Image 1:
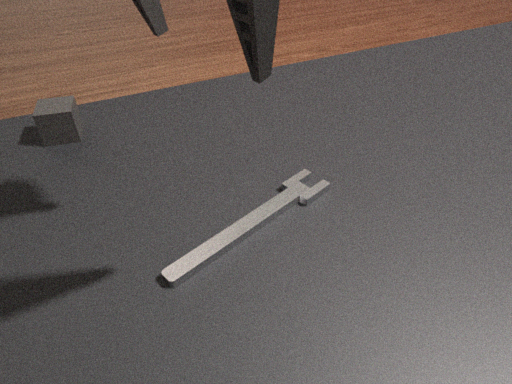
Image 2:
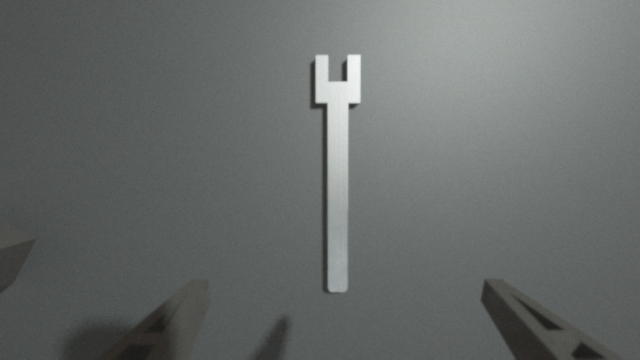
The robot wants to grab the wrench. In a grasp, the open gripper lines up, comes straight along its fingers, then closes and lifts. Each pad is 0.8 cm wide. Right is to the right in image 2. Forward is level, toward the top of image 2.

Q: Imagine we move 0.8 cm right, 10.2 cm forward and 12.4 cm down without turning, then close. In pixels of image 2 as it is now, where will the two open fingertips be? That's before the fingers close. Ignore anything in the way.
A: (277, 58) and (408, 59)

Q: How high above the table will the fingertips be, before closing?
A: 2.5 cm

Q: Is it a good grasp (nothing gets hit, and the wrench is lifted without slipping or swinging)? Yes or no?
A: No

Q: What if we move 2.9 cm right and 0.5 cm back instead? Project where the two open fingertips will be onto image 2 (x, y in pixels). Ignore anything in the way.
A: (304, 305) and (573, 304)

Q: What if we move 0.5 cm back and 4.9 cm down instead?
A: (242, 260) and (429, 260)
